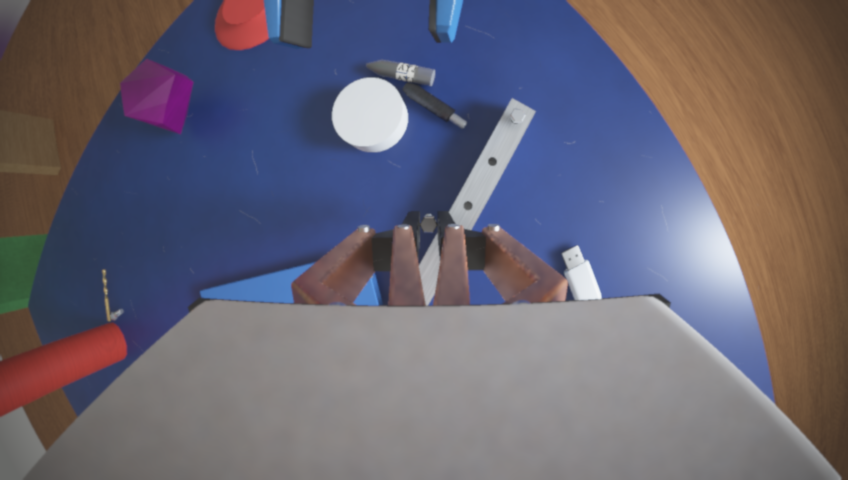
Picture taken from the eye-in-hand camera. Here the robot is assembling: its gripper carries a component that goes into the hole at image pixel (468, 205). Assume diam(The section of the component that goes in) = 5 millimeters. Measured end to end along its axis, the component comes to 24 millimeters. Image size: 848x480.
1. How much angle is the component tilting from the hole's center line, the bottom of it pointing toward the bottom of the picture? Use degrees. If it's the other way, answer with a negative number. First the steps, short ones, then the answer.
Bottom at (428, 218)
20 mm back along its center line: (428, 223)
If it were straight, that would be at (425, 218)
The difference has a component of 5.5 px toward the bottom of the picture
At about 2.01 px/mm, that's 5.5 / 2.01 = 2.7 mm
Its rear end leans asin(2.7 / 20) = 8° that way, so its bottom points toward the top of the picture
So: -8
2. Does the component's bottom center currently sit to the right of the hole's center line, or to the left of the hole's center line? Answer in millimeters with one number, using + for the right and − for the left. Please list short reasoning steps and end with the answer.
Bottom at (428, 218), hole at (468, 205)
Gap along the axis ≈ 10.6 mm
Pushed straight in, it lands at (430, 218)
Its miss has a component of 38.0 px to the left
Scale that way ≈ 1.71 px/mm
Offset = 38.0 / 1.71 = 22.2 mm
So: -22.2
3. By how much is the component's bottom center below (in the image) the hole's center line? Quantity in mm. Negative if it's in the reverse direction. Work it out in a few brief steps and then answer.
Bottom at (428, 218), hole at (468, 205)
Gap along the axis ≈ 10.6 mm
Pushed straight in, it lands at (430, 218)
Its miss has a component of 12.4 px toward the bottom of the picture
Scale that way ≈ 1.71 px/mm
Offset = 12.4 / 1.71 = 7.3 mm
So: +7.3
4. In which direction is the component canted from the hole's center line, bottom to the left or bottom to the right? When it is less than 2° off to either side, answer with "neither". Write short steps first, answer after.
Bottom at (428, 218)
20 mm back along its center line: (428, 223)
If it were straight, that would be at (425, 218)
The difference has a component of 3.4 px to the right
At about 2.01 px/mm, that's 3.4 / 2.01 = 1.7 mm
Its rear end leans asin(1.7 / 20) = 5° that way, so its bottom points to the left
So: Left
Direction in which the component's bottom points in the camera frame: [0.01, -0.20, 0.98]
